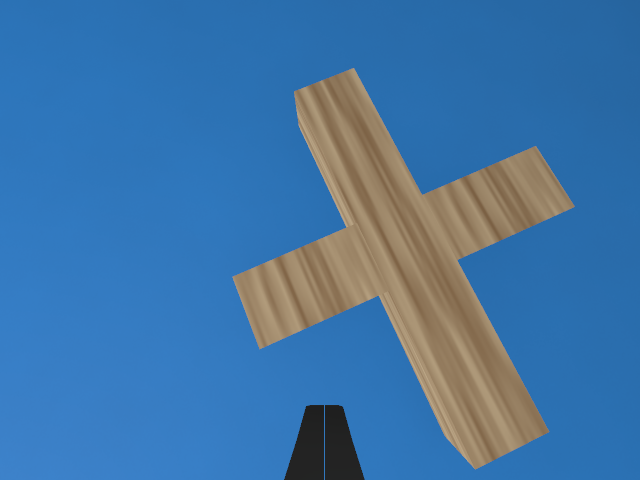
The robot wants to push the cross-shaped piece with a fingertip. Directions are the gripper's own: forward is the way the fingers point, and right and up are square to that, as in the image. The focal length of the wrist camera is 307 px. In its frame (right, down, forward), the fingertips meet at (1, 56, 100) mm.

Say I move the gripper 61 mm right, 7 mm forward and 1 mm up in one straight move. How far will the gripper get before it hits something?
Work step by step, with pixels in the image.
Path of the gripper's tip: (324, 412) to (502, 396)
Height above the table: 19 mm to 13 mm
After 31 mm, a finger hits the cross-shaped piece at (437, 398).
Answer: About 31 mm

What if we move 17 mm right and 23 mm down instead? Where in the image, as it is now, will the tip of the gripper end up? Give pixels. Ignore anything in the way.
(373, 473)

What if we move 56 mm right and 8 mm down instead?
(496, 436)
